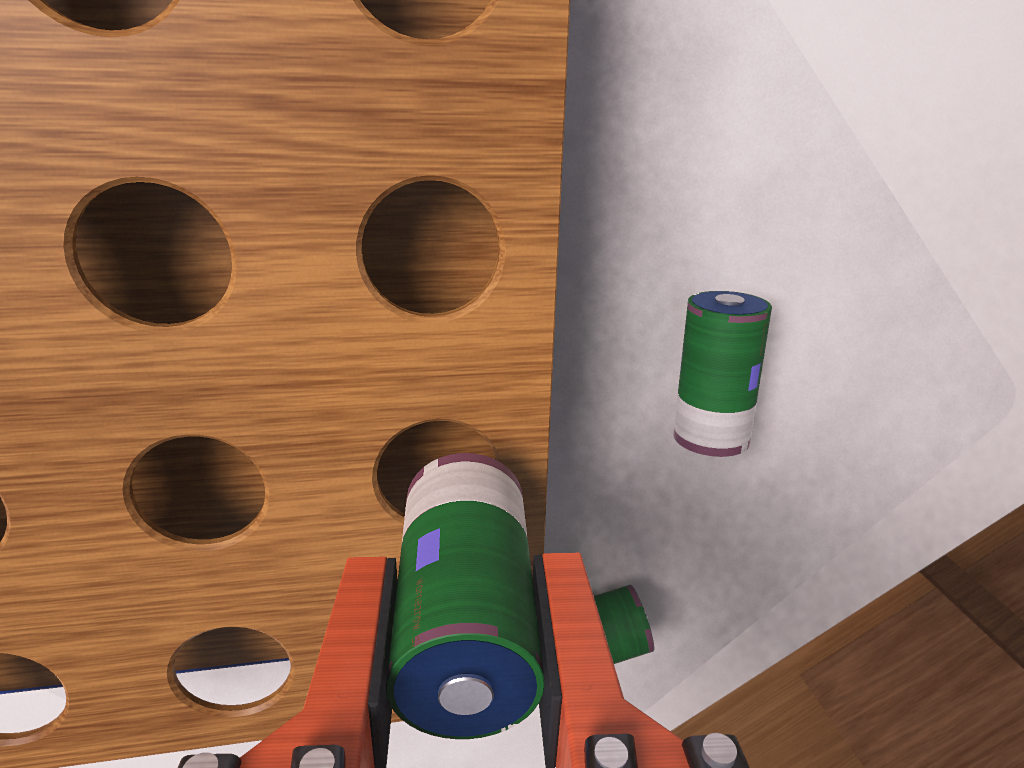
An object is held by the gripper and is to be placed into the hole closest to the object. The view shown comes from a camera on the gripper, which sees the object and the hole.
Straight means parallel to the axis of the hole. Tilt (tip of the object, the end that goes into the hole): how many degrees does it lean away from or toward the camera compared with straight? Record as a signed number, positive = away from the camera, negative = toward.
-4°

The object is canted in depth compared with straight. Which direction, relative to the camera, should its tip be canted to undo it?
Away from the camera

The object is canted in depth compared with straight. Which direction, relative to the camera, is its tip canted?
Toward the camera

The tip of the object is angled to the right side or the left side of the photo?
It is angled to the right side.

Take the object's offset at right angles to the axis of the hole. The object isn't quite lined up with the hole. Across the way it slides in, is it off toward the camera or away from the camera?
away

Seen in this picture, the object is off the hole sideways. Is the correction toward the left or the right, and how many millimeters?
Toward the left, 5.1 mm

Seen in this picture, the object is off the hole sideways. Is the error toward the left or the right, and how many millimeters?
Toward the right, 5.1 mm

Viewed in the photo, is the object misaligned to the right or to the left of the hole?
Right
